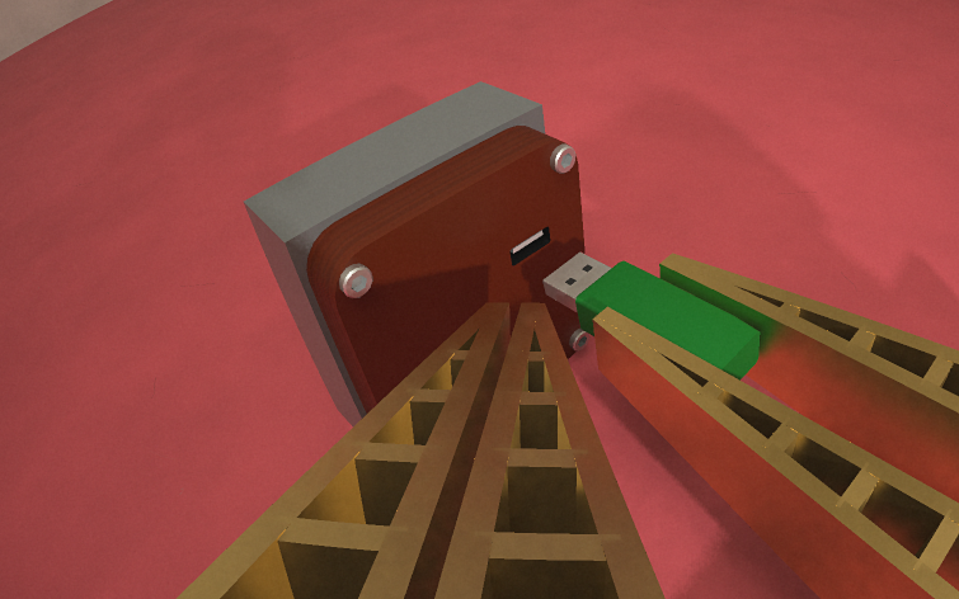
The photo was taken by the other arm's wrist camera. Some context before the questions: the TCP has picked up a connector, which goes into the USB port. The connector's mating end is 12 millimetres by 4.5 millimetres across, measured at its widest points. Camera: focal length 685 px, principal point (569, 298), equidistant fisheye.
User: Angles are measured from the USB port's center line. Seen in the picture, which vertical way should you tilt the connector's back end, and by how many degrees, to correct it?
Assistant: Down, 2°
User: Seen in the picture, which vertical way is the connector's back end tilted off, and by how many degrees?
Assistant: Up, 2°
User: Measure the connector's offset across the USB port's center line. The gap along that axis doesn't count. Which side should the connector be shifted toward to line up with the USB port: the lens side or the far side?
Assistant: the far side
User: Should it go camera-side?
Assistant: No.
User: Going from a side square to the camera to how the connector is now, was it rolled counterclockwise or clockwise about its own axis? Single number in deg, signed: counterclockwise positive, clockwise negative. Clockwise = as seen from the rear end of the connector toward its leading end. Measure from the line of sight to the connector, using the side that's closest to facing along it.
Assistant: -35
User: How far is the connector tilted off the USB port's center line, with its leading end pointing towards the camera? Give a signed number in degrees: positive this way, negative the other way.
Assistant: -3
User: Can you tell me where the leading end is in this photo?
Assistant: (562, 272)
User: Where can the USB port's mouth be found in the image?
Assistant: (530, 246)
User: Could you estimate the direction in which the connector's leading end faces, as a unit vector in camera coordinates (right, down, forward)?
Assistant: [-0.69, -0.40, 0.60]
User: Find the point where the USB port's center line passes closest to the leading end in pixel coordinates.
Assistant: (573, 271)
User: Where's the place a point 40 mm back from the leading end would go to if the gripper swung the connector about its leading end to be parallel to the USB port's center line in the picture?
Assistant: (705, 359)
